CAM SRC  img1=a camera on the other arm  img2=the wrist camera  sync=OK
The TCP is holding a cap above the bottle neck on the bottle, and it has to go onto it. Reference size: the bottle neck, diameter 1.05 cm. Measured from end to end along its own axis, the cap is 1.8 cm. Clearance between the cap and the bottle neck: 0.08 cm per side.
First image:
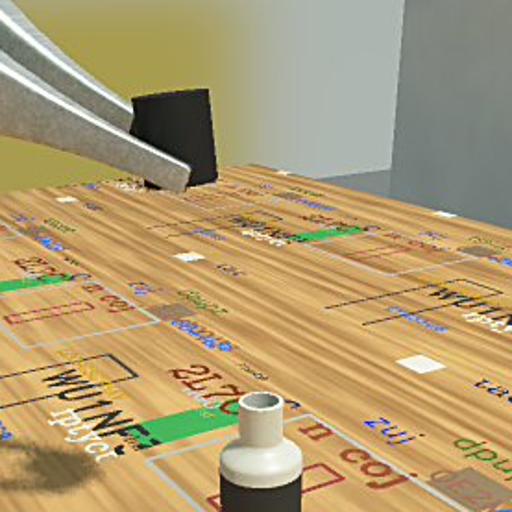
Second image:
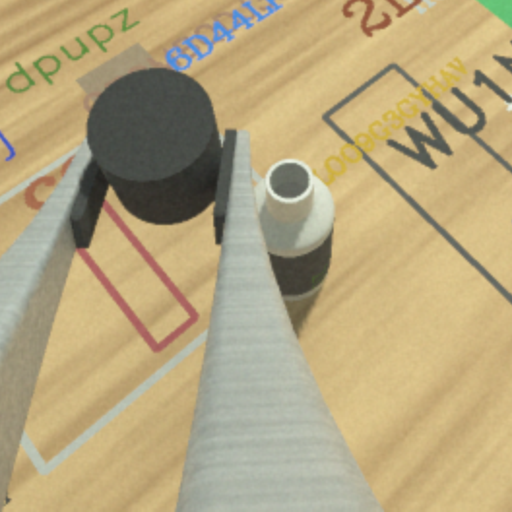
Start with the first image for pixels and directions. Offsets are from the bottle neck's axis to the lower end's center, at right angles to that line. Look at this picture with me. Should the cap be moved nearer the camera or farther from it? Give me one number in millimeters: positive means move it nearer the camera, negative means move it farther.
+21 mm

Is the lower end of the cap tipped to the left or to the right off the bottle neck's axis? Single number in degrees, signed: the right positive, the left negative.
4.9

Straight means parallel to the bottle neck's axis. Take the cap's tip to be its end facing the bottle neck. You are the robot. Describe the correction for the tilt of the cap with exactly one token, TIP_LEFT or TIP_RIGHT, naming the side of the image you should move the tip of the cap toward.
TIP_LEFT

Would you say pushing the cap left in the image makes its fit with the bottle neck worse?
Yes

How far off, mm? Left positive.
17 mm
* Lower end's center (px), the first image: (181, 182)
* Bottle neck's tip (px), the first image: (260, 400)
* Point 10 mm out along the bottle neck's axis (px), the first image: (260, 359)
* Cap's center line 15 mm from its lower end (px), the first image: (171, 107)
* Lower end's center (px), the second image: (170, 172)
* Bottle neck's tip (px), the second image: (289, 180)
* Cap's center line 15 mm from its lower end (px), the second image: (154, 130)
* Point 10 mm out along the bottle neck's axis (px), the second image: (289, 157)
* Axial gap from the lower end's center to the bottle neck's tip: 44 mm
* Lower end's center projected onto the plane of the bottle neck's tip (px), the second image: (200, 276)
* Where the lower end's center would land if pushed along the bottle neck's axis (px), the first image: (190, 368)

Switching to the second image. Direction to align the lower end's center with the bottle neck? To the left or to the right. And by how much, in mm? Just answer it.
Right, 20 mm
